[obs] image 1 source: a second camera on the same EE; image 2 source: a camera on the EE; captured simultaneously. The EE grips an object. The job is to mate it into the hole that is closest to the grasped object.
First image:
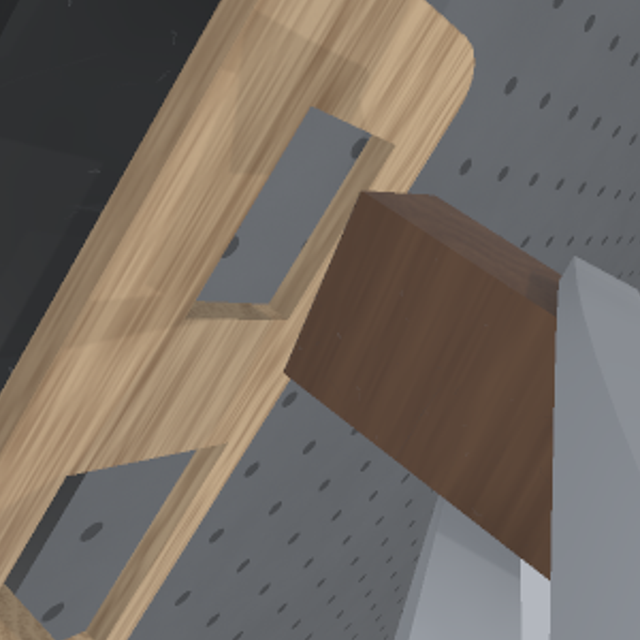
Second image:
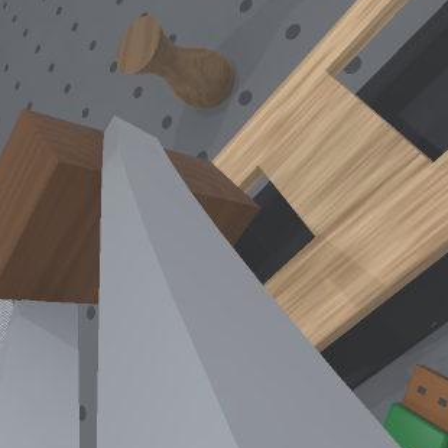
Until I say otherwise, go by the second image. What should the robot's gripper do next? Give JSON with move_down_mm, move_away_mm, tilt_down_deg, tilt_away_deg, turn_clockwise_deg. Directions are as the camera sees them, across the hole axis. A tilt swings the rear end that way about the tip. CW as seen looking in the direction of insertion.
{"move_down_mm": 1.1, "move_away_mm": 0.3, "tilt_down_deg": -4, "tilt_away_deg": -1, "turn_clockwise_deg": 9}
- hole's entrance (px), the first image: (298, 225)
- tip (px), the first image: (359, 279)
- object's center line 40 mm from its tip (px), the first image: (535, 402)
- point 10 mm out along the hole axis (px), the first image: (336, 255)
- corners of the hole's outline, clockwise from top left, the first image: (311, 105), (395, 145), (287, 320), (184, 318)
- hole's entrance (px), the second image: (235, 246)
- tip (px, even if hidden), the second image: (201, 234)
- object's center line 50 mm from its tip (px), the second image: (56, 209)
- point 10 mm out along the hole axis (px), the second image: (214, 241)
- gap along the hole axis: 16.4 mm
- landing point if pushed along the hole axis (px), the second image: (237, 243)
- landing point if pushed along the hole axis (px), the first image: (296, 230)
